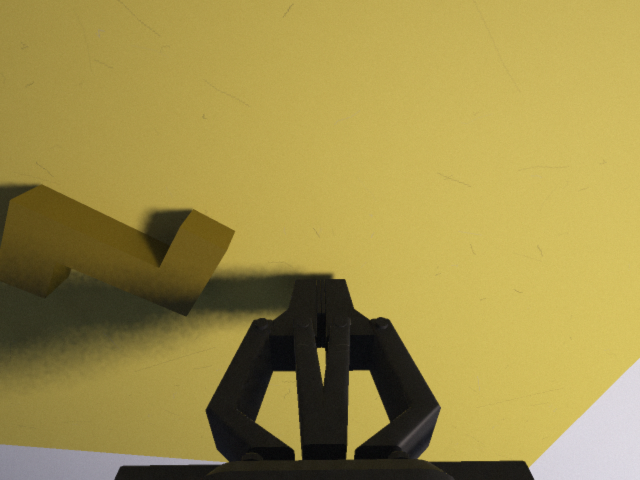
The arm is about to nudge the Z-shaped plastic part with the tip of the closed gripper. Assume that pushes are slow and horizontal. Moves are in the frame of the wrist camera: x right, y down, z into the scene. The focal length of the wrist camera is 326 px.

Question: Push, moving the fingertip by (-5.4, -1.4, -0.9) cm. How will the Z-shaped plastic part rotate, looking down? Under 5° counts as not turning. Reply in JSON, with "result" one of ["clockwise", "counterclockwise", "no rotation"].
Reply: {"result": "no rotation"}

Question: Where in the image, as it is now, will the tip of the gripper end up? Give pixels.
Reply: (195, 268)

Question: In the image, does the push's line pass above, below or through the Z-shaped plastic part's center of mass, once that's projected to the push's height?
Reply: Through it

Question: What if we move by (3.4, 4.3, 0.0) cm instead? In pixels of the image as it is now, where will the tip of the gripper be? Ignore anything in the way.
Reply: (393, 390)
